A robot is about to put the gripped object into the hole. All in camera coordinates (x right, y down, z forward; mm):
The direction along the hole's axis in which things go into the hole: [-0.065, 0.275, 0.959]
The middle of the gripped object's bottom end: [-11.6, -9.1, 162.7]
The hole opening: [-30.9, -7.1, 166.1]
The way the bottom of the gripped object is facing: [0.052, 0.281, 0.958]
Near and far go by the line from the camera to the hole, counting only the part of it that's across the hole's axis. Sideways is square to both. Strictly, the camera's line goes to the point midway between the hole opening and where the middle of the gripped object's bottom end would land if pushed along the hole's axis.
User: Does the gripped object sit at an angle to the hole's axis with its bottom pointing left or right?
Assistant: Right
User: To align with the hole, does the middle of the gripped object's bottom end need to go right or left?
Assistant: Left
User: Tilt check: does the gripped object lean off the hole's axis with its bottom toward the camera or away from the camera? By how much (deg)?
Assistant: 2° toward
